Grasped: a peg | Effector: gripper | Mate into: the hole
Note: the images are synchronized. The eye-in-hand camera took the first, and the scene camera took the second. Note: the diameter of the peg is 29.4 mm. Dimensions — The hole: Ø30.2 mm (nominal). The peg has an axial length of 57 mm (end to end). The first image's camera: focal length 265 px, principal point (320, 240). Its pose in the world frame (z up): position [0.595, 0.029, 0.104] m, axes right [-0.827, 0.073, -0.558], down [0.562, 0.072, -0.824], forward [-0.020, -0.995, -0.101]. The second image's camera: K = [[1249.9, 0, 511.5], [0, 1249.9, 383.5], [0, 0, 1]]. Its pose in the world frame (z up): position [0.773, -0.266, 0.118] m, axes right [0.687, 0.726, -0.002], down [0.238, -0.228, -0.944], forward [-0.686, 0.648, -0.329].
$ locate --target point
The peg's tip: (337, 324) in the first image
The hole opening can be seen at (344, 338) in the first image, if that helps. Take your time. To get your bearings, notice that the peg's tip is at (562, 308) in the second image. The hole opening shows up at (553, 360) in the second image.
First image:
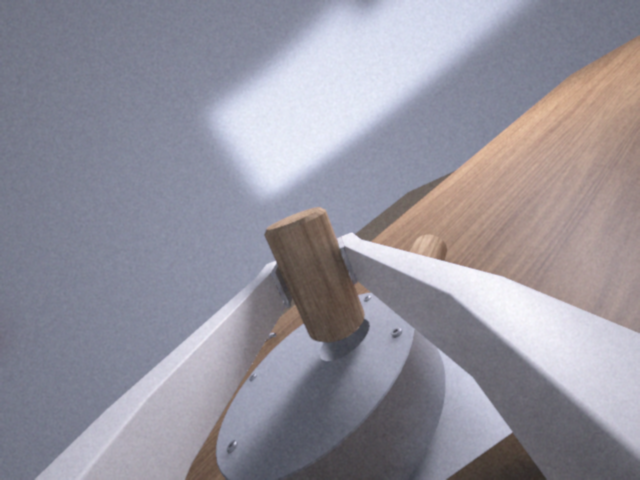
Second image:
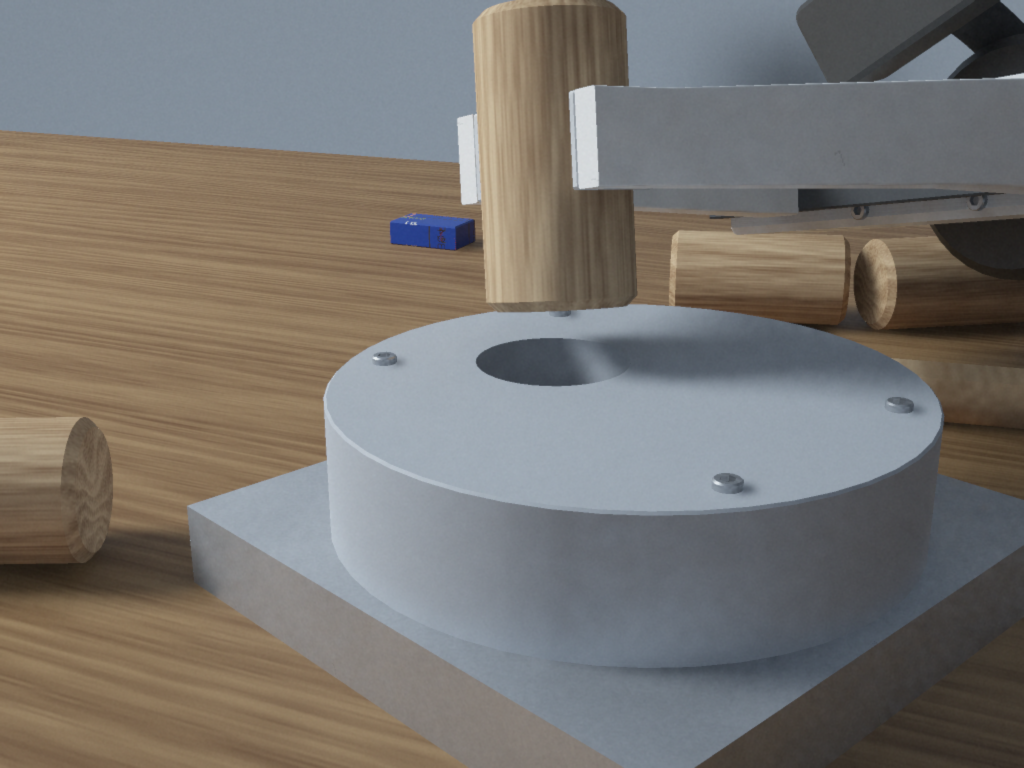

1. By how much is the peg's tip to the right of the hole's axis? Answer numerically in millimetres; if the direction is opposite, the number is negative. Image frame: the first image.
1.0
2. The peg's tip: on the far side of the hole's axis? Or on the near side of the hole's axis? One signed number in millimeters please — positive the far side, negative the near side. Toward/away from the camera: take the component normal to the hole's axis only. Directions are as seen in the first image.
-4.0
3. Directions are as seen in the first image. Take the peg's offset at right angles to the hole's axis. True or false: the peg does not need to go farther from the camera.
False
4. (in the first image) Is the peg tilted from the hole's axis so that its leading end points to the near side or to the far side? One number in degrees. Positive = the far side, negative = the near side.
9
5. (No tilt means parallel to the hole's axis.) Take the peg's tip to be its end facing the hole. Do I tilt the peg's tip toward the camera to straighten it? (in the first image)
Yes.
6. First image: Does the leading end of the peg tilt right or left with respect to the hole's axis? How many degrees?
11 deg left
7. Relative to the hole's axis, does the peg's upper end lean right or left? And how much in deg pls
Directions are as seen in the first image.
11 deg right
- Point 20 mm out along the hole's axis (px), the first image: (322, 306)
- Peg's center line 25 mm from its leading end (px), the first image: (319, 280)
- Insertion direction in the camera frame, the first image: [0.56, 0.82, 0.10]
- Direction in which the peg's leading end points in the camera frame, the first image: [0.36, 0.91, 0.23]
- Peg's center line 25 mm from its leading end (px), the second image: (556, 179)
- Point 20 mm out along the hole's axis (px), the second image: (553, 260)
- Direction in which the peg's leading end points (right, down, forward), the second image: [0.05, 0.99, 0.09]
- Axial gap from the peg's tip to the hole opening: 9.5 mm
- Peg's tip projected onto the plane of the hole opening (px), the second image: (561, 354)
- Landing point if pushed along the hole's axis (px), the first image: (347, 339)
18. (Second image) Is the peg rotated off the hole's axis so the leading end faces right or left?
Right
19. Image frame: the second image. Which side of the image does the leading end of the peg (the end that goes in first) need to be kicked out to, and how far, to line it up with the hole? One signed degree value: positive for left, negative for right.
3°
